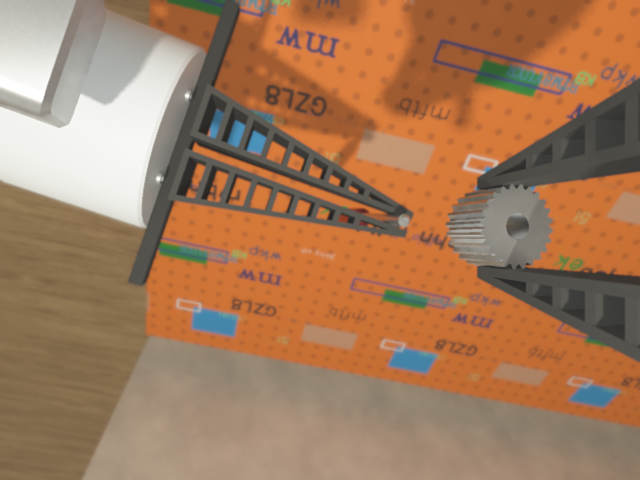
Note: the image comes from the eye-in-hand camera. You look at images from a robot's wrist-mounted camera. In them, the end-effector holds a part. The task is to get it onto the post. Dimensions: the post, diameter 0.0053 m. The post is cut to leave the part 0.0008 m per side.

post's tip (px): (405,220)
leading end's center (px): (479,227)
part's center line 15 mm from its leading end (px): (512,226)
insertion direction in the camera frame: [-0.18, -0.07, 0.98]
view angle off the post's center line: 21°
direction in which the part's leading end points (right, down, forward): [-0.25, 0.00, 0.97]
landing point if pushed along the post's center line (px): (410,222)
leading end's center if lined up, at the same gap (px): (472,225)
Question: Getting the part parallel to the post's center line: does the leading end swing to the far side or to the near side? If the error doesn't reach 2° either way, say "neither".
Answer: far side
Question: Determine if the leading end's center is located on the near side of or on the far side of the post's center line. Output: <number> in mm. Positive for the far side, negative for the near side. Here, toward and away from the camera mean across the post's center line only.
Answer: 2.3
